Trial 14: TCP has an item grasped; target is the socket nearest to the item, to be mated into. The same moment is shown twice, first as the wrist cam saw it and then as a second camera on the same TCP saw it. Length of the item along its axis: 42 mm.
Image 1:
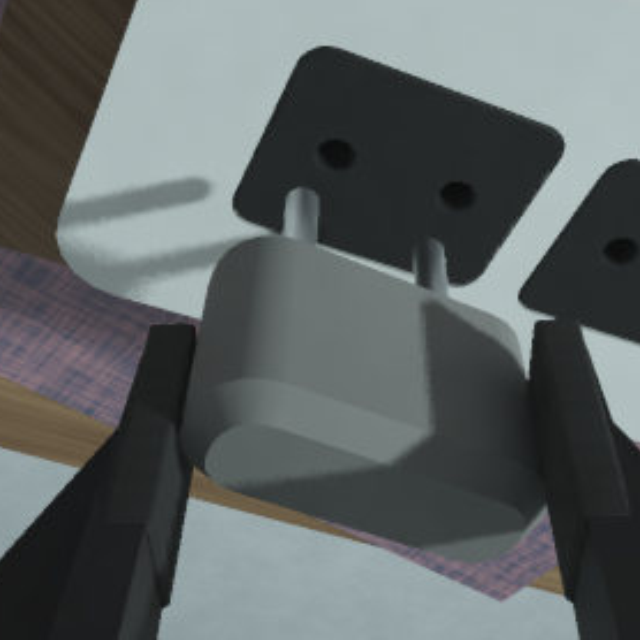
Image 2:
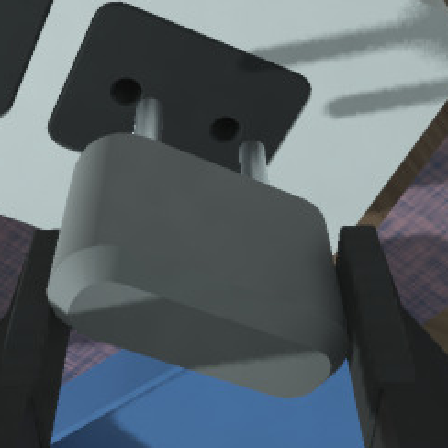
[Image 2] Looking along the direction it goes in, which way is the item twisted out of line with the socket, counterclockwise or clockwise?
It's twisted 3° clockwise out of line.
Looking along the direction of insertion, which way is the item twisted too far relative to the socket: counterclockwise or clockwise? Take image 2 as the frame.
clockwise
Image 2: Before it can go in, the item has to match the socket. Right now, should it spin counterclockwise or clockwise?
counterclockwise
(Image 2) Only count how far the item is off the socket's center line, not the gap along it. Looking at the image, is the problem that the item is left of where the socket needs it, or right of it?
It's right of it.
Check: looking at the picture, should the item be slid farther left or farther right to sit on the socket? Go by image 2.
Farther left
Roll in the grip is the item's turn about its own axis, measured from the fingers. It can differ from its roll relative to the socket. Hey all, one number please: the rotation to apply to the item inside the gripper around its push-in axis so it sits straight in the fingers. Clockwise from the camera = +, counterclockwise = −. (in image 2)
-27°
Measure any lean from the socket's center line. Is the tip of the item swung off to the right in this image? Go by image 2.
No.
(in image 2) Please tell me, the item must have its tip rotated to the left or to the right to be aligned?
To the right.
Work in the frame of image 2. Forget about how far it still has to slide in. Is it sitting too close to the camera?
Yes
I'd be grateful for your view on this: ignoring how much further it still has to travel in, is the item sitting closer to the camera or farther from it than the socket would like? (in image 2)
closer
